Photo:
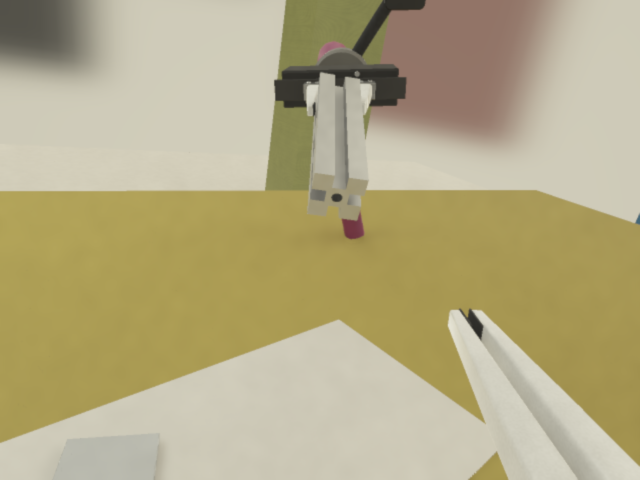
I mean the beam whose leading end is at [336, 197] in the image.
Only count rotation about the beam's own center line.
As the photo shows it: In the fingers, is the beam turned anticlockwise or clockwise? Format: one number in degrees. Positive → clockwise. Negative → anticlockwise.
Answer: 11

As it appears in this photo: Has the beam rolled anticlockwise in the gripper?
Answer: no
